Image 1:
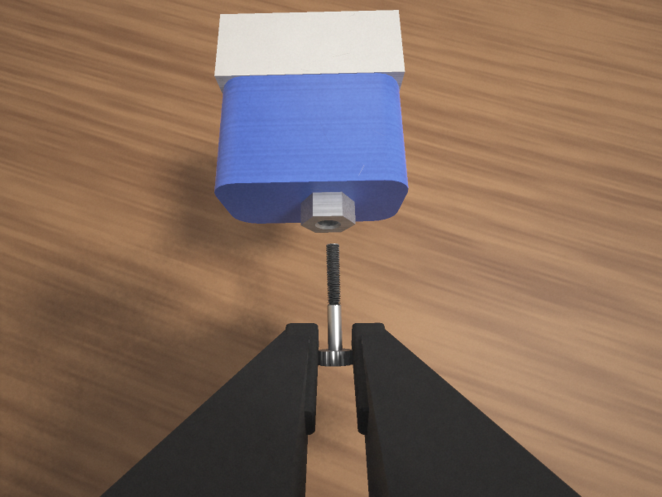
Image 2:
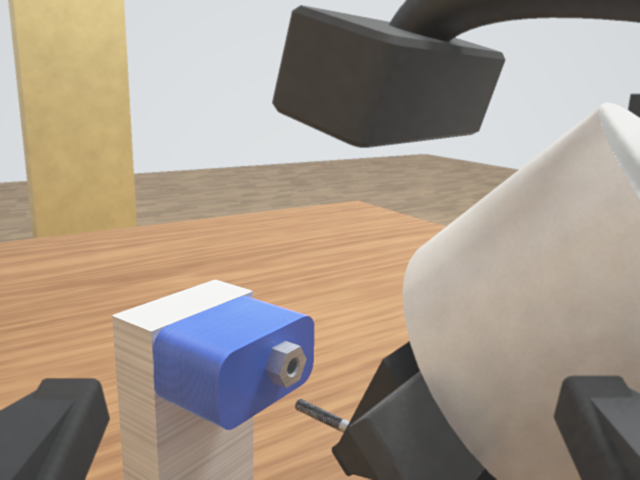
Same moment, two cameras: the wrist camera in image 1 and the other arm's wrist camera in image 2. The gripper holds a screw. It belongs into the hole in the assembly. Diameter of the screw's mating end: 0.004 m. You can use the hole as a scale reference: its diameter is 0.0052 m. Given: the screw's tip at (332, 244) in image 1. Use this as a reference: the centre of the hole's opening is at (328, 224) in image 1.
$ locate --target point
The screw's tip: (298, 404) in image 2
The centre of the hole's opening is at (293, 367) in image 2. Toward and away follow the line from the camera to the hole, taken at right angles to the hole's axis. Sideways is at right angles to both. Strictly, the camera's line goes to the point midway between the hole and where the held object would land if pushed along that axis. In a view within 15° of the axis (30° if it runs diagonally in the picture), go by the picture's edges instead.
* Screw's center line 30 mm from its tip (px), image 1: (335, 354)
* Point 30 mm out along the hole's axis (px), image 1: (330, 351)
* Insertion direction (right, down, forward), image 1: [-0.02, -0.96, 0.27]
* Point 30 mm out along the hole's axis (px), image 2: (375, 398)
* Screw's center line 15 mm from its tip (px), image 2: (336, 422)
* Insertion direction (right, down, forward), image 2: [-0.81, -0.18, 0.56]
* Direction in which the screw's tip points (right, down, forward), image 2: [-0.81, -0.23, 0.54]
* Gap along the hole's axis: 1.3 mm
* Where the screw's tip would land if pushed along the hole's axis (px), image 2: (295, 402)
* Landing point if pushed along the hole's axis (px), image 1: (332, 240)
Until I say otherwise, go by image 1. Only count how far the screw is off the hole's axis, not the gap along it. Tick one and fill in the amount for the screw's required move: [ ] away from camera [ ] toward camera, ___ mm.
Toward camera, 13.1 mm
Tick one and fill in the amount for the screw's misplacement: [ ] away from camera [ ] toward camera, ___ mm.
Away from camera, 13.1 mm
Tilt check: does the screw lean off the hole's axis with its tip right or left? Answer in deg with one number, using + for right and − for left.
0
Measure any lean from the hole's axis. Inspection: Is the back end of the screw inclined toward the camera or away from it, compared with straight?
The back end is inclined 3° away from the camera.
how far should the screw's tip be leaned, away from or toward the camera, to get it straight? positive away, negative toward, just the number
+3°
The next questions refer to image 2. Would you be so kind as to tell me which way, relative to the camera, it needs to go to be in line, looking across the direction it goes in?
Toward the camera
